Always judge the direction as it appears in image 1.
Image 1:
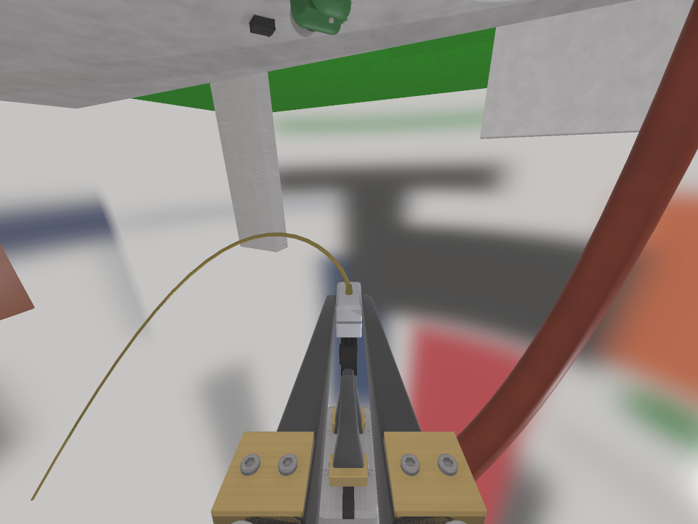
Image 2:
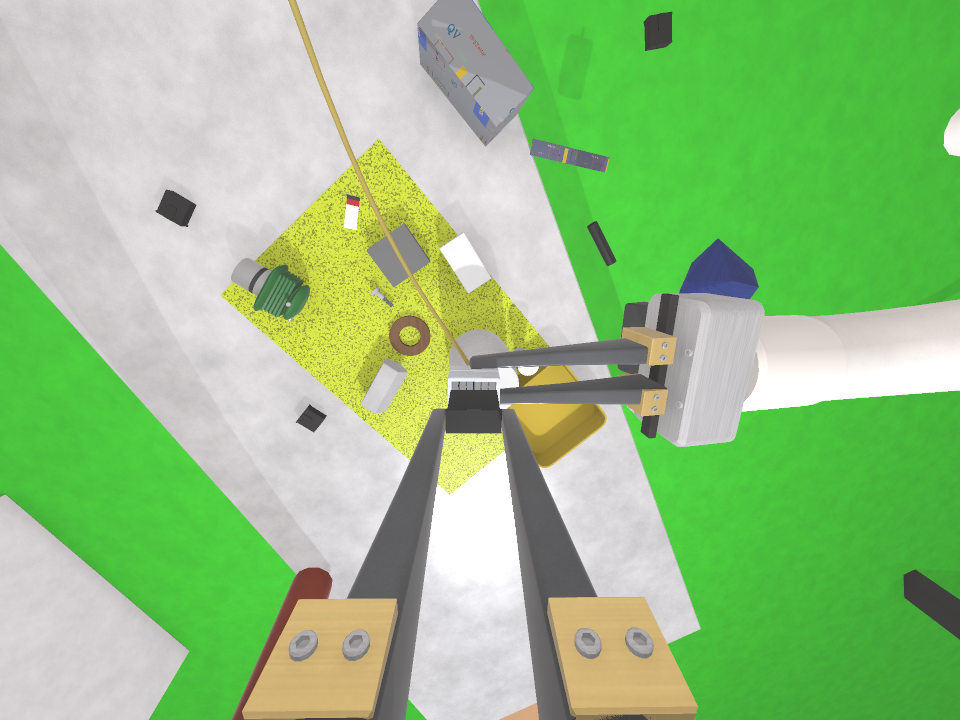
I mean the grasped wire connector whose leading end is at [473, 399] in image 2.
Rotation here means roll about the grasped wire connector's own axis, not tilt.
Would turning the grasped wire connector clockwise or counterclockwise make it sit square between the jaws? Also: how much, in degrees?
0 degrees
